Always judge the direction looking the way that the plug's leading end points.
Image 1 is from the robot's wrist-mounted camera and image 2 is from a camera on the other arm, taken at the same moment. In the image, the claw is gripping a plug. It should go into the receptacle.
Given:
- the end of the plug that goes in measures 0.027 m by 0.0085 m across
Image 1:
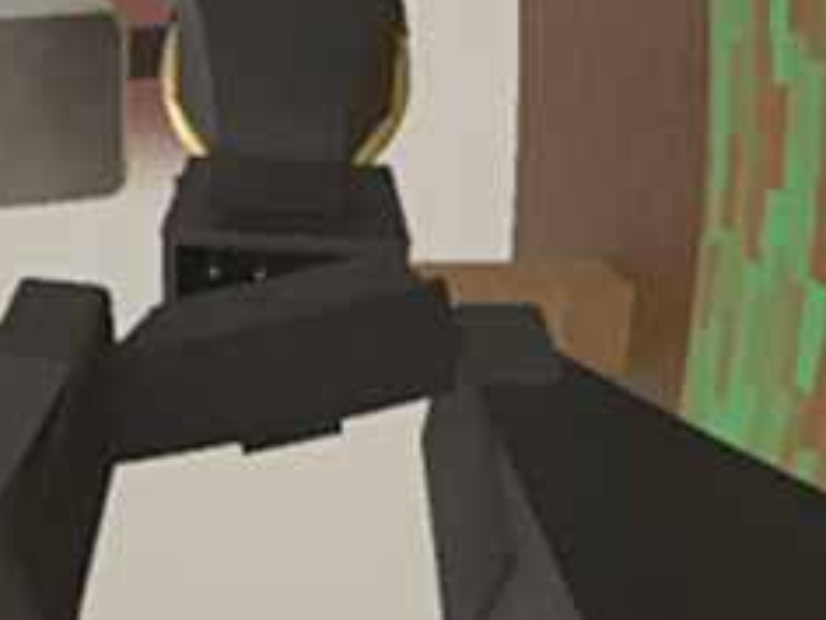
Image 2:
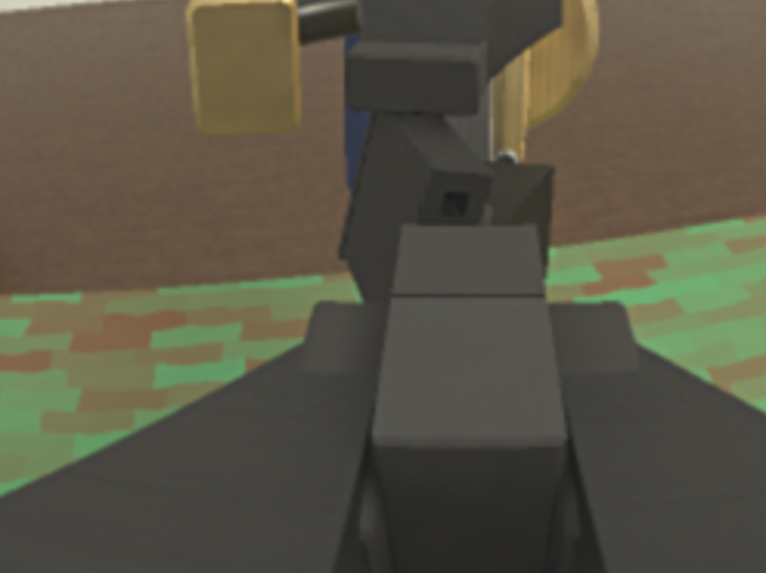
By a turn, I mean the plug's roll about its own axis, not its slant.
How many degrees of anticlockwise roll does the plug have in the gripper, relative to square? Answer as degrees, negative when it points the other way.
17
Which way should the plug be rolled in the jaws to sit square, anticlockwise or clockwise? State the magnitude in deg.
17° clockwise
